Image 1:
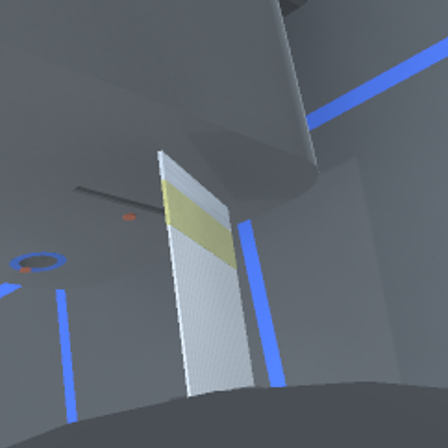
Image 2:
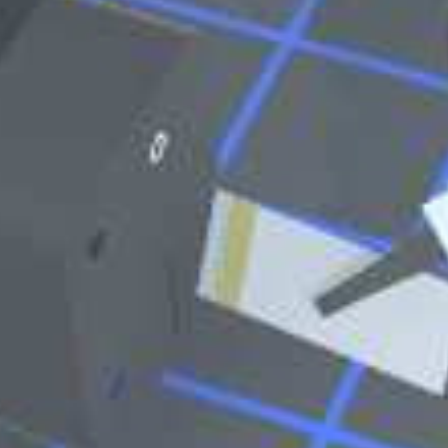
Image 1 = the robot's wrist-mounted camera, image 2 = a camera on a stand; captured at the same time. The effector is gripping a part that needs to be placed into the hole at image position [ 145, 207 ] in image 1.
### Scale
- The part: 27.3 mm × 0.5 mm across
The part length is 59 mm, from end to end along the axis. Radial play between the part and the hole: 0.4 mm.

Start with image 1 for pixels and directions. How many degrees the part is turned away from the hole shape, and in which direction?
22° clockwise

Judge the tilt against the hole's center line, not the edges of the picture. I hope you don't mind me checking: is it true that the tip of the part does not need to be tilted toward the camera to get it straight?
Yes

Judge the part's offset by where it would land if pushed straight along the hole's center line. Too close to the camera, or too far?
Too close.

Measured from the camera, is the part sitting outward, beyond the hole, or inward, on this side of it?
Inward

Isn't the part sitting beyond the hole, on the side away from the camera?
No

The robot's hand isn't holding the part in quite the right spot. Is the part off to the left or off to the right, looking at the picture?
It's off to the right.

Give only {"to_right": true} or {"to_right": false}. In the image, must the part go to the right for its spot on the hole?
{"to_right": false}

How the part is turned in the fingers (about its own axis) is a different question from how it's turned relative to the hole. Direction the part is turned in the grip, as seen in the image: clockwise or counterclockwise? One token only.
counterclockwise
